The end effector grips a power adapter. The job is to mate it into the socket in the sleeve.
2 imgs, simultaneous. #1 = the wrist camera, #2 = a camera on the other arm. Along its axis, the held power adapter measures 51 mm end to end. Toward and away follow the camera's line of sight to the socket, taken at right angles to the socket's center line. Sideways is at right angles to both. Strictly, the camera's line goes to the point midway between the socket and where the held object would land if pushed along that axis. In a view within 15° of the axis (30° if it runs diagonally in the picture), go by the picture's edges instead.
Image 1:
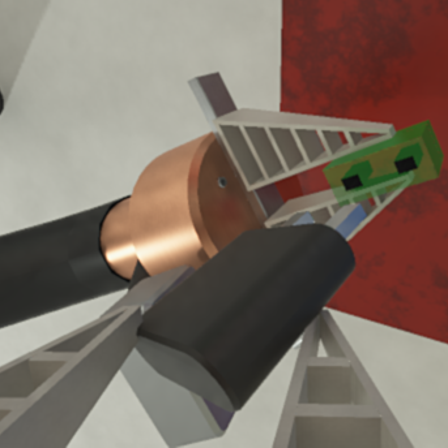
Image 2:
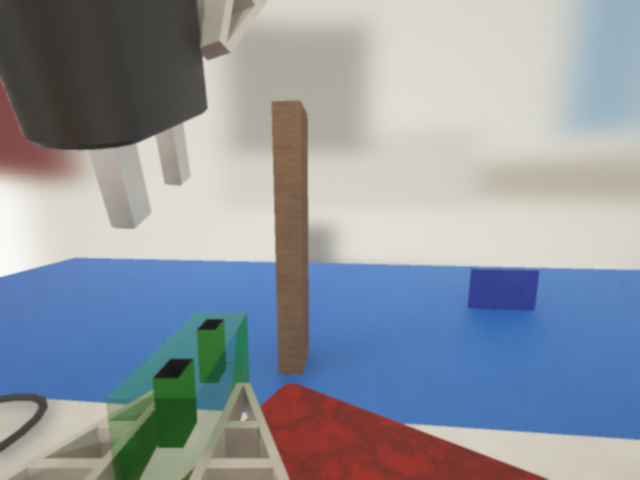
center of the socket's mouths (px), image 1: (378, 174)
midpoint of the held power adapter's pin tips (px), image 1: (329, 213)
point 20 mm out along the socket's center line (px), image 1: (363, 197)
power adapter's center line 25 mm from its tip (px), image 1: (266, 274)
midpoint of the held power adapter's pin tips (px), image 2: (159, 198)
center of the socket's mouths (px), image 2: (195, 342)
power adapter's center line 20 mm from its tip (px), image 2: (138, 95)
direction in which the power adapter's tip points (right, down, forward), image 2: [-0.07, 0.86, 0.50]
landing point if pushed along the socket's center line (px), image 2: (170, 352)
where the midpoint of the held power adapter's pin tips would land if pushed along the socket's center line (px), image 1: (362, 168)

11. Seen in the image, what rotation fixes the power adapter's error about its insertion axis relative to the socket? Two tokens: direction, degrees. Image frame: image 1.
clockwise 2

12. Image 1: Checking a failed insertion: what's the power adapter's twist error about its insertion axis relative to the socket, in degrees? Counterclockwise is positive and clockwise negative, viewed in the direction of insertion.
2°

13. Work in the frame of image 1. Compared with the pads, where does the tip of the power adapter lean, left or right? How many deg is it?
32° right

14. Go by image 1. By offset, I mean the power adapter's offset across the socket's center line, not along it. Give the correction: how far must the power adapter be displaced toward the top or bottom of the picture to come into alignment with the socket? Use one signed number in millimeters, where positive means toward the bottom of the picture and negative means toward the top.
+1.4 mm

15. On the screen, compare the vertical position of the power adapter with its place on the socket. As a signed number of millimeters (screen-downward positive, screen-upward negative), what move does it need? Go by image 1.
+1.4 mm

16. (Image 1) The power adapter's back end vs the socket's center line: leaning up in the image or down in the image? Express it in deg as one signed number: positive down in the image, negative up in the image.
13

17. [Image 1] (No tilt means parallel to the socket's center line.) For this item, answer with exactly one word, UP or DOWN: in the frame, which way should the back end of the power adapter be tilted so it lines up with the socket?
UP

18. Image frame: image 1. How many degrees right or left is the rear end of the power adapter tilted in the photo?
18° left.

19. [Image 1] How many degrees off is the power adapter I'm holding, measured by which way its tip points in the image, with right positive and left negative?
18°

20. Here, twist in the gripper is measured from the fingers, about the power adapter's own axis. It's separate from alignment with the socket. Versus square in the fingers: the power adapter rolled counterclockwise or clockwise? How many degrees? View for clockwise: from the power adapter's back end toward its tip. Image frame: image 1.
33° counterclockwise
